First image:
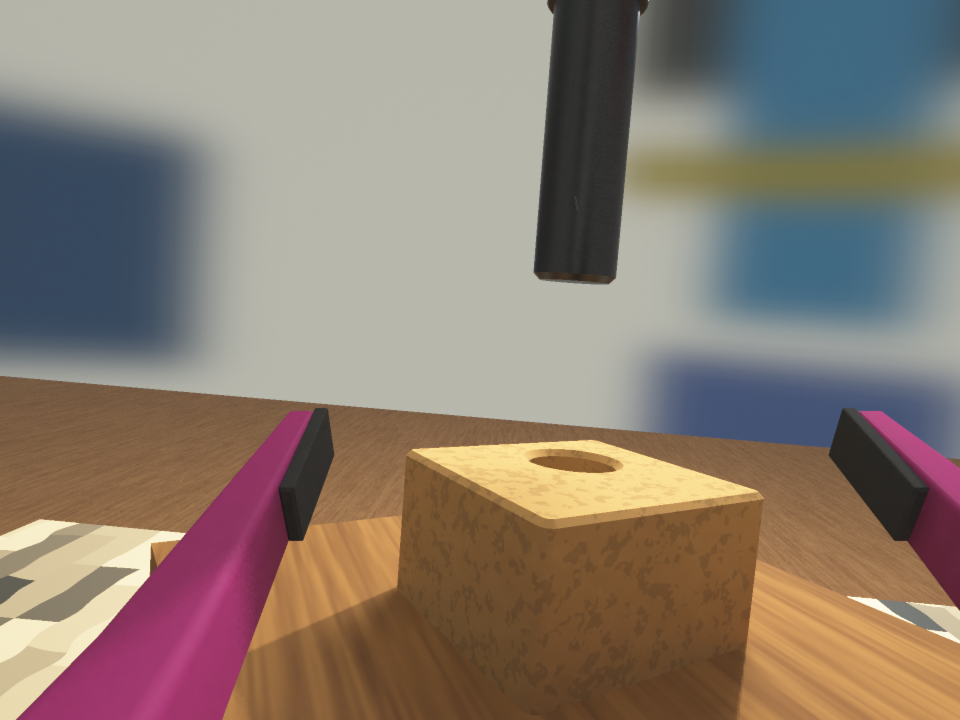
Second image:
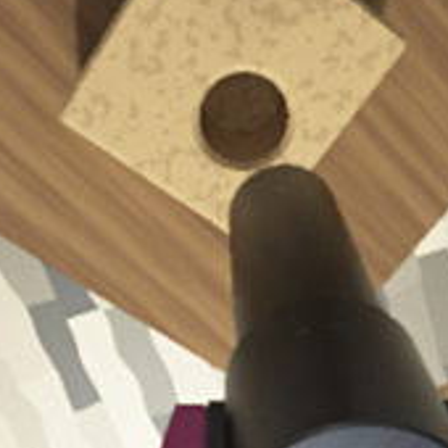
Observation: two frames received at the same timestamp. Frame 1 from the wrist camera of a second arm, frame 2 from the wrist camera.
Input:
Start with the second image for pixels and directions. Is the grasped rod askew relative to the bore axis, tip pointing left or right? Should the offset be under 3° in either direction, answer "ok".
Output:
ok
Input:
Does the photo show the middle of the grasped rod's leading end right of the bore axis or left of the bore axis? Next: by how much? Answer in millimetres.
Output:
right, 7.2 mm
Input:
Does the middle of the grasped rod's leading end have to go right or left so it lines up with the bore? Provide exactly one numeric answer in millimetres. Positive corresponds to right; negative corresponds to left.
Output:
-7.2
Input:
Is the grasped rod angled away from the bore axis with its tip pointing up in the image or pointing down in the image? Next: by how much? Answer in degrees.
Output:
down, 1°
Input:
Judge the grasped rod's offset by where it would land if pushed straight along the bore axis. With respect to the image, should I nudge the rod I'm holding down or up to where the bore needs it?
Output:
up
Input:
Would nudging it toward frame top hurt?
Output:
No
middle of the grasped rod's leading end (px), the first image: [573, 281]
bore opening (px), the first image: [572, 459]
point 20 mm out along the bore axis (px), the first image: [578, 392]
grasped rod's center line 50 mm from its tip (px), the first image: [587, 114]
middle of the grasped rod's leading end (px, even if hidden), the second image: [282, 214]
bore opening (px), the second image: [244, 119]
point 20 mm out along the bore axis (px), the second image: [246, 137]
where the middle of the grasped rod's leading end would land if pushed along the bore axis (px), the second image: [268, 154]
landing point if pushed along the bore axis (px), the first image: [558, 450]
